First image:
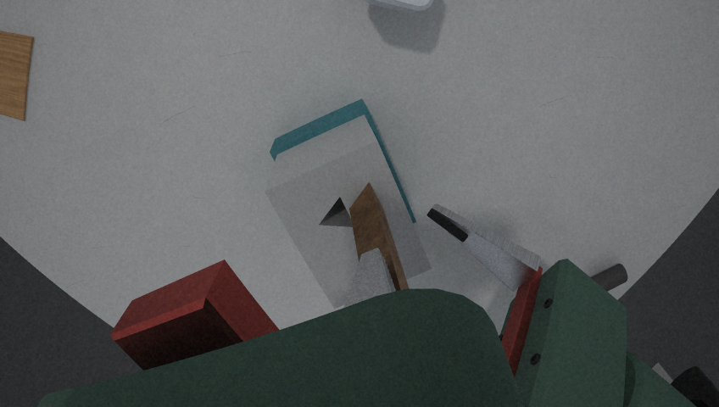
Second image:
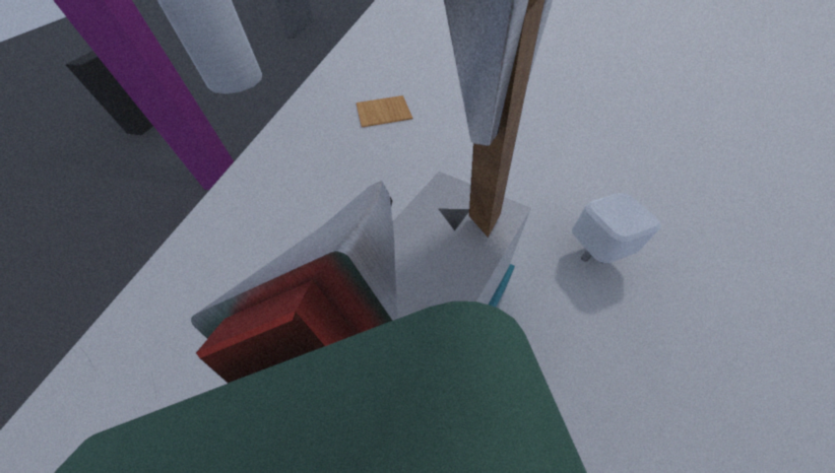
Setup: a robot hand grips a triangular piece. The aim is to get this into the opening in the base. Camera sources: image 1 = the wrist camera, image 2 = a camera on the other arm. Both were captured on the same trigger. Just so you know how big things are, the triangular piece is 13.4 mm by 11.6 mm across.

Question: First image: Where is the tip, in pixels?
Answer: (367, 200)
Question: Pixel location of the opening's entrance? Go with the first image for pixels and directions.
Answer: (337, 216)
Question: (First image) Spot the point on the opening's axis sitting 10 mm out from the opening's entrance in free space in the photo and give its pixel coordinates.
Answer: (339, 228)
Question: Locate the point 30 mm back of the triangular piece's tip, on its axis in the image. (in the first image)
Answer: (379, 245)
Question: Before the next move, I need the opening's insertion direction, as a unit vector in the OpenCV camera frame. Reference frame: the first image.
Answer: [-0.09, -0.40, 0.91]
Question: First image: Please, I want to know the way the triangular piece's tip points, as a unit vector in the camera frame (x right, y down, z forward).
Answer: [-0.11, -0.49, 0.87]
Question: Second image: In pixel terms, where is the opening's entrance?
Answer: (454, 215)
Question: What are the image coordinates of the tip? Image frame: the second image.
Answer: (485, 222)
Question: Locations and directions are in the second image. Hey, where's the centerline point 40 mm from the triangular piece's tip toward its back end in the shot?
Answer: (497, 143)
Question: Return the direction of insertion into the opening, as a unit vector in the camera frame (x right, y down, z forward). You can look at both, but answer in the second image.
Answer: [0.03, 0.62, 0.79]
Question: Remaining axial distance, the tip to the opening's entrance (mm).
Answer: 1.8 mm
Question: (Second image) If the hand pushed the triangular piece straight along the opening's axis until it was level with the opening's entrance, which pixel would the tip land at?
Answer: (485, 225)
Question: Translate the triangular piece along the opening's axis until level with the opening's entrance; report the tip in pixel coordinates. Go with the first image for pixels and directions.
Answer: (366, 198)
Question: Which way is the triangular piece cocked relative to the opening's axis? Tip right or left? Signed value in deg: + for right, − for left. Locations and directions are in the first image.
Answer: 0
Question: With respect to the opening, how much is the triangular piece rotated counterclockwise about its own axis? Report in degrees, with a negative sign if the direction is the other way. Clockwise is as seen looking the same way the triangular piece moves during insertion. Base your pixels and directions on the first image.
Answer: +3
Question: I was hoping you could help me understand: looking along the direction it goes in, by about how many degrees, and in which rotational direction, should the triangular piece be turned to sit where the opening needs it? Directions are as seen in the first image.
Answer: 3° clockwise
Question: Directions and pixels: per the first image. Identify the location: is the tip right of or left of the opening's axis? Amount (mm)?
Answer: Right, 12.3 mm
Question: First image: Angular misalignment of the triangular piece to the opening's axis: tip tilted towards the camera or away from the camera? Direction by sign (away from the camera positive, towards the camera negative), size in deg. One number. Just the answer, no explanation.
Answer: -6
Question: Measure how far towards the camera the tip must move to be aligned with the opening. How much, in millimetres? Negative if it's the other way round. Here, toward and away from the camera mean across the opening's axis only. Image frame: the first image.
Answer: -5.5
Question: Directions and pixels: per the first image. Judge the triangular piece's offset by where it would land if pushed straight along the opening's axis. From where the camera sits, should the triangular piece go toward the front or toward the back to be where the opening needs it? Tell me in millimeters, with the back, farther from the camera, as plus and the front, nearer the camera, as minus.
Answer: +5.5 mm
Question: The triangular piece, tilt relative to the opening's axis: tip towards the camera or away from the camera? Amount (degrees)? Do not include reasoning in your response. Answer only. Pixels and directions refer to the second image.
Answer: Away, 5°
